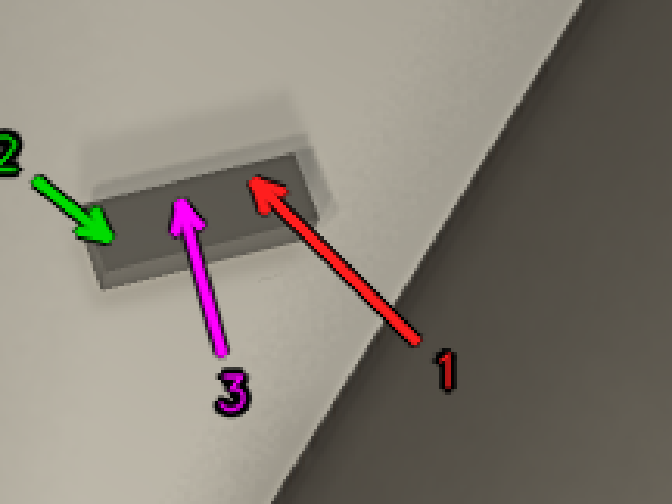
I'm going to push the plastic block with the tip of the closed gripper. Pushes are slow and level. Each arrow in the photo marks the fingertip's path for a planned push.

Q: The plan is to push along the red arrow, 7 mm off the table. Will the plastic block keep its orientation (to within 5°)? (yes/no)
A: no
